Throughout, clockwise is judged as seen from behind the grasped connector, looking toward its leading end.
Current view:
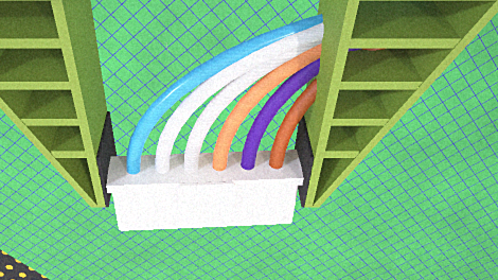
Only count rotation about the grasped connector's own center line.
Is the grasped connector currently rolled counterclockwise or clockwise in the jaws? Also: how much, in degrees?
counterclockwise, 3 degrees
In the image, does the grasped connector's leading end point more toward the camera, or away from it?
away
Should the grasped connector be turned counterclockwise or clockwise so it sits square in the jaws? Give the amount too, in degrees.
clockwise, 3 degrees
